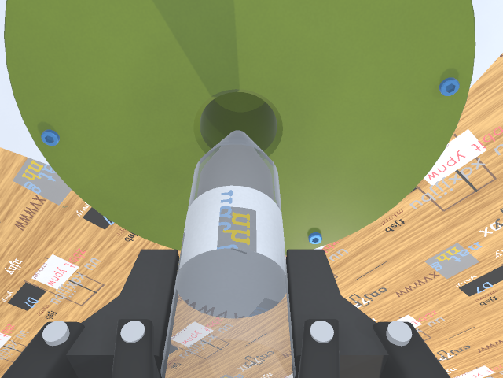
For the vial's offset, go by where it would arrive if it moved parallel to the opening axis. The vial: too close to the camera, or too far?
Too far
